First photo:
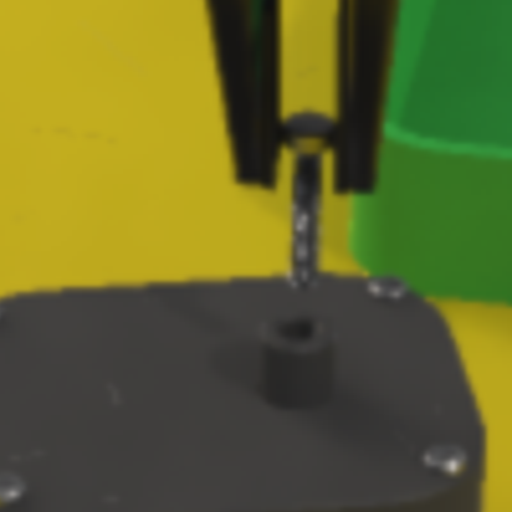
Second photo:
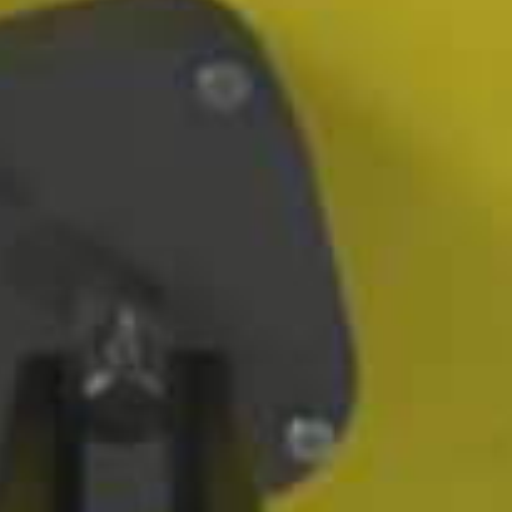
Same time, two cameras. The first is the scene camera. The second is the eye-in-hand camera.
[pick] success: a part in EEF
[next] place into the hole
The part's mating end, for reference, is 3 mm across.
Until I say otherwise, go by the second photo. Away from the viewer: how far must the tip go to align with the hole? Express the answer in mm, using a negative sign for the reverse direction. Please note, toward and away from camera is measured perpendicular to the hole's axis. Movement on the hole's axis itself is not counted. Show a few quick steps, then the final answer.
The second photo: tip at [126, 327], hole at [123, 344]
The first photo: tip at [304, 281], hole at [297, 327]
Let g be the gap along the axis, d the offset away from the second photo's camera, and s the offset to the right in the second photo
s ≈ 0.2 mm
In the second photo it looks -1.3 mm out along the axis: 0.37 g + 0.93 d = -1.3
In the first photo it looks 4.6 mm out along the axis: 0.84 g - 0.54 d - 0.06 s = 4.6
Solving: g = 3.7 mm, d = -2.9 mm
Answer: 2.9
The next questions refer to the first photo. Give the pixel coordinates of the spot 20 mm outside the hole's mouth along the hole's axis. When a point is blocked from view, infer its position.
[302, 153]
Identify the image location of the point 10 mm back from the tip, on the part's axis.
[306, 192]
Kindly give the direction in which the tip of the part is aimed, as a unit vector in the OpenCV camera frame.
[-0.01, 0.84, 0.55]
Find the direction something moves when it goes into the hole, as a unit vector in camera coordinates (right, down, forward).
[-0.01, 0.81, 0.59]
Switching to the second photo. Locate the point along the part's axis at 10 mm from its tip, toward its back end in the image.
[125, 372]
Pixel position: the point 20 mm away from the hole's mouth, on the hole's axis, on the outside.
[121, 455]
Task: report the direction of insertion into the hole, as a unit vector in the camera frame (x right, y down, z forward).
[0.00, -0.26, 0.97]
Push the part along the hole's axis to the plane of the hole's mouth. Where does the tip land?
[126, 310]
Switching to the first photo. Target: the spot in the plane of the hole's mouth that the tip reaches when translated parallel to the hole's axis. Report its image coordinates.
[303, 312]
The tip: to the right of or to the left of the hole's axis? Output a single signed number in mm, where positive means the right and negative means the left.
0.5
